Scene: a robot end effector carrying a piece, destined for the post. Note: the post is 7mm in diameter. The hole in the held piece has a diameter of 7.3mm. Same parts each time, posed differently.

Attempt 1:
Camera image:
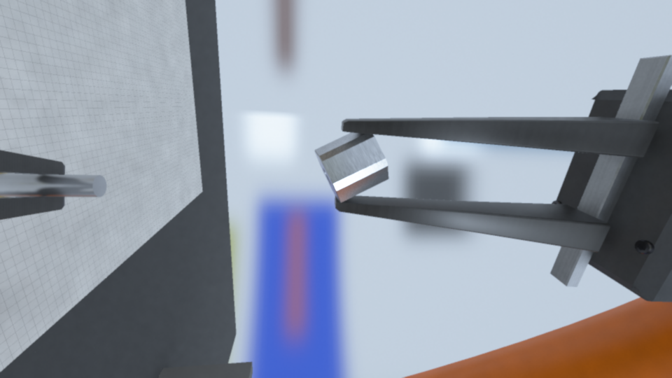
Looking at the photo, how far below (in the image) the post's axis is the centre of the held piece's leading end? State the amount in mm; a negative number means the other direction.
-4.4
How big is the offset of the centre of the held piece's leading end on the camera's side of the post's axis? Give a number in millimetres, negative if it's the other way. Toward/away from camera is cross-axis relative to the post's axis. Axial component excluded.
1.3

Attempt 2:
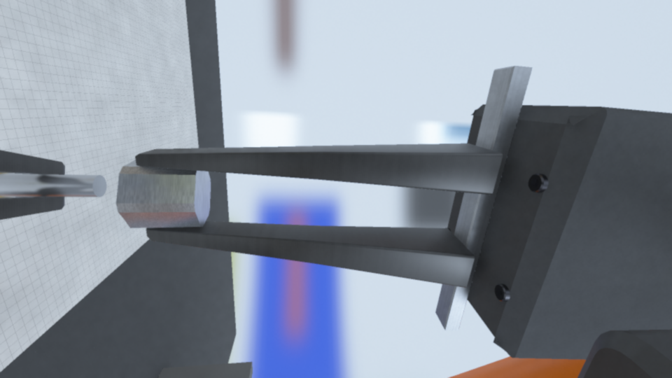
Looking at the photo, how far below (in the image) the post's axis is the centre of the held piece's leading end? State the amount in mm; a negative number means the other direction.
2.2
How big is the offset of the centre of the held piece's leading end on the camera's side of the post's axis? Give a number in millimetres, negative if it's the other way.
2.3

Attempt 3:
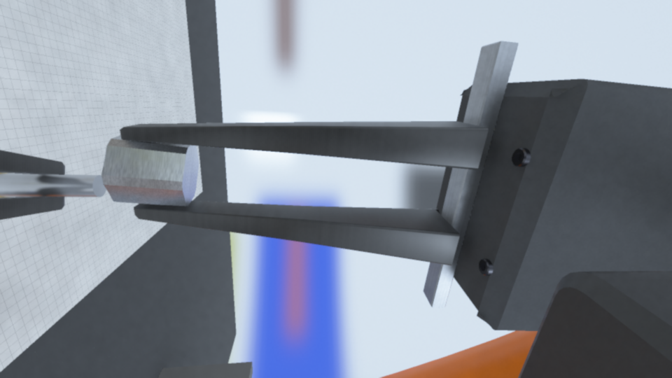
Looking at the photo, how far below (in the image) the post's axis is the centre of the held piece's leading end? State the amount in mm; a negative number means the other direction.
-6.0
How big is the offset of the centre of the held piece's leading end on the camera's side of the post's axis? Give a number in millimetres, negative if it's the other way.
2.1

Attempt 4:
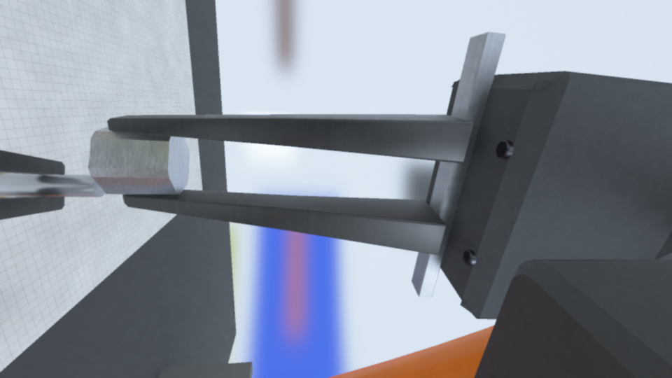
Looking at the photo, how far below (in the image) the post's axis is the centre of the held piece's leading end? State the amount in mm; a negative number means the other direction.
-8.3
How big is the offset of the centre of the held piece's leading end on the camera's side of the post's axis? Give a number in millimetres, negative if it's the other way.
0.0

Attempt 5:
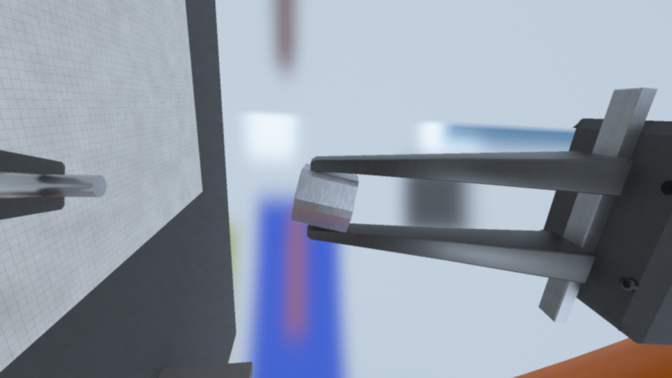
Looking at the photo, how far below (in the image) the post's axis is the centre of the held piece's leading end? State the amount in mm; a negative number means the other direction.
1.3
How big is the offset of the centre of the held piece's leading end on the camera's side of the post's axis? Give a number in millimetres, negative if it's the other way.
-0.3

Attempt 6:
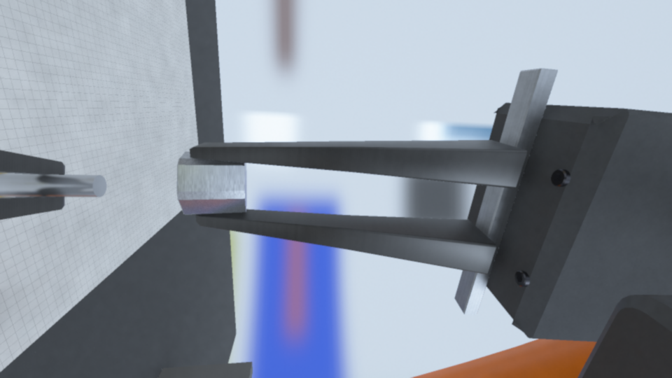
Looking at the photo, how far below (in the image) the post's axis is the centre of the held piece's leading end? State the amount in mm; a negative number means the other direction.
-1.4
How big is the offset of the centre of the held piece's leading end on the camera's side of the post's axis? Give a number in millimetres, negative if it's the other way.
-3.2

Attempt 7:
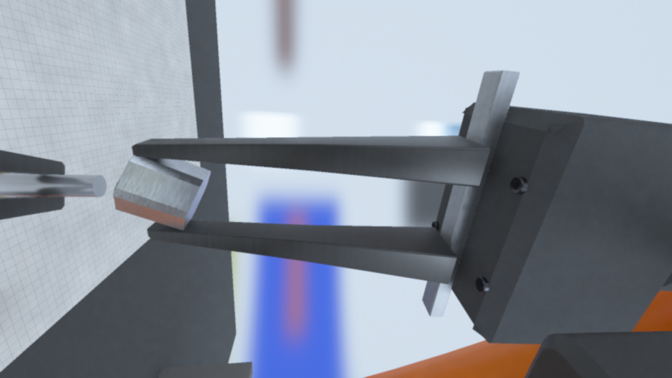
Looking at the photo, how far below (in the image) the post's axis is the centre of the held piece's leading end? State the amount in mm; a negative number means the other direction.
-2.9
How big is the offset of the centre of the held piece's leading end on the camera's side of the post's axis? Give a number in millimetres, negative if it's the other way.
0.4

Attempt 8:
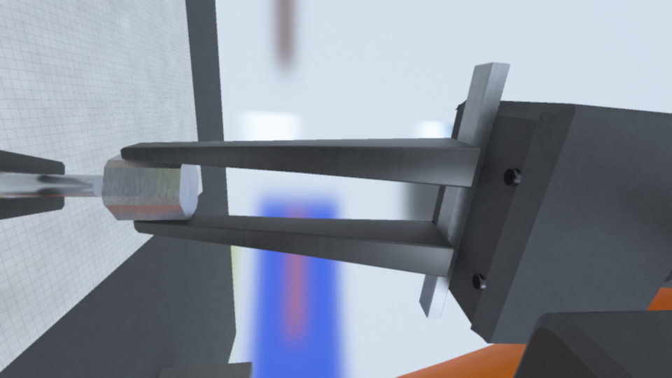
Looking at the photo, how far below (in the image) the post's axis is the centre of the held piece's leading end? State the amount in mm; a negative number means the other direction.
0.0
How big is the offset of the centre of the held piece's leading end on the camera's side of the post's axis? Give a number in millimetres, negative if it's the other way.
0.0
